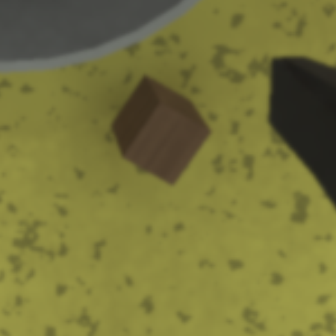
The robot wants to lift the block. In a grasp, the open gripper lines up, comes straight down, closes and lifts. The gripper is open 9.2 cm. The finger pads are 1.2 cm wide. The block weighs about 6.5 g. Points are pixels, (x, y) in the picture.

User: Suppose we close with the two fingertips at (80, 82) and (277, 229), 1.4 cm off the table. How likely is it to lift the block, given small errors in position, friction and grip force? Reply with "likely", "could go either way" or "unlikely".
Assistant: likely
